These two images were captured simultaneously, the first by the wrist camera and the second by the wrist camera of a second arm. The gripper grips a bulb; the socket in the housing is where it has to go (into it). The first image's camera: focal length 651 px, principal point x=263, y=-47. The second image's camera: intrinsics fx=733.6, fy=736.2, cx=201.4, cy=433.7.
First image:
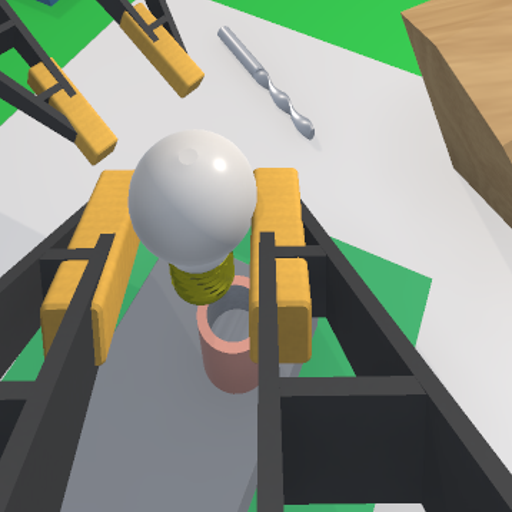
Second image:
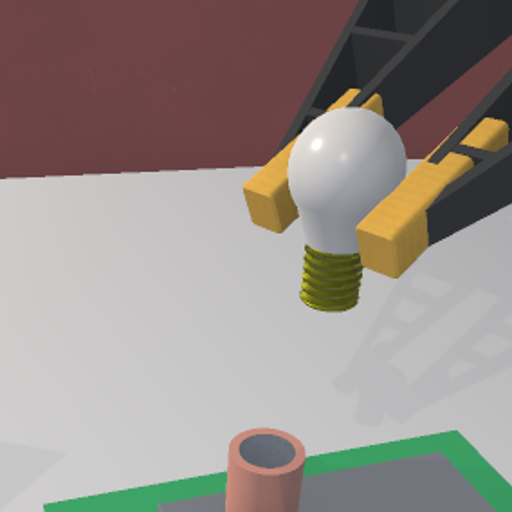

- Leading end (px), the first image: x=203, y=274
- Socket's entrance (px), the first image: x=234, y=312
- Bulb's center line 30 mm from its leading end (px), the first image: x=190, y=178
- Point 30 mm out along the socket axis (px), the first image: x=228, y=242
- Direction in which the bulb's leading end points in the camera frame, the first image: [0.01, 0.80, 0.59]
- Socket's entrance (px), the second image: x=267, y=450
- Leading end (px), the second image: x=328, y=299
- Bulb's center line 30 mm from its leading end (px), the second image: x=350, y=143
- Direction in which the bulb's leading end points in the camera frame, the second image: [-0.02, 0.81, 0.59]
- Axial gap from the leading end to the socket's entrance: 35.5 mm
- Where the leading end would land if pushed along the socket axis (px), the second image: x=309, y=442
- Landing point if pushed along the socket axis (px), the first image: x=213, y=357

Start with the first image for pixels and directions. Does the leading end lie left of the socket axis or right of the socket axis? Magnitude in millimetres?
Left, 5.6 mm

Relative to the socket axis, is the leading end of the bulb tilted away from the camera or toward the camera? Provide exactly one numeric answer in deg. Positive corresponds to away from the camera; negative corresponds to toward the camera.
0

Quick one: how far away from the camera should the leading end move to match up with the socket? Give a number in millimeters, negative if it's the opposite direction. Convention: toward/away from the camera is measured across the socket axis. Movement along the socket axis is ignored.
8.8

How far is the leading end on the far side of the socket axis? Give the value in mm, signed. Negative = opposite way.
-8.8
